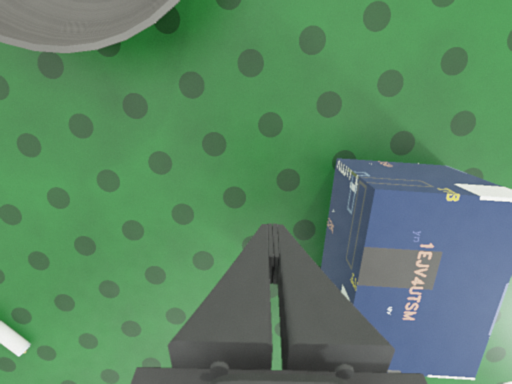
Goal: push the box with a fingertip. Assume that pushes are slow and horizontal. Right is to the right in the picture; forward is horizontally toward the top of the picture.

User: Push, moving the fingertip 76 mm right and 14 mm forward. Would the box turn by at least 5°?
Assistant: Yes
